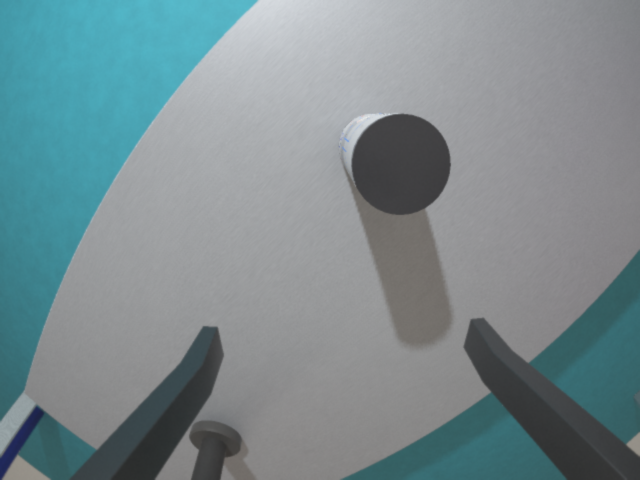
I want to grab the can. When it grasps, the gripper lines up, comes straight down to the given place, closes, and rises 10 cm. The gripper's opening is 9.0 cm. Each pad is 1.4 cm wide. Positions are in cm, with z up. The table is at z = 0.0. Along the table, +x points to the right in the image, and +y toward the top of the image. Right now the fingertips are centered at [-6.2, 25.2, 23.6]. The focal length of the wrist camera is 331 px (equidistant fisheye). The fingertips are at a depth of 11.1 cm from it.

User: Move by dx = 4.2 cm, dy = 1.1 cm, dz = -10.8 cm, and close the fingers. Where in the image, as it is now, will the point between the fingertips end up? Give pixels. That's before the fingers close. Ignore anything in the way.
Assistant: [398, 217]

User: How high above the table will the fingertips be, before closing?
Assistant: 12.8 cm

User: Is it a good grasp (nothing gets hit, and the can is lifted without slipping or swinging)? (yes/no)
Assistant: no
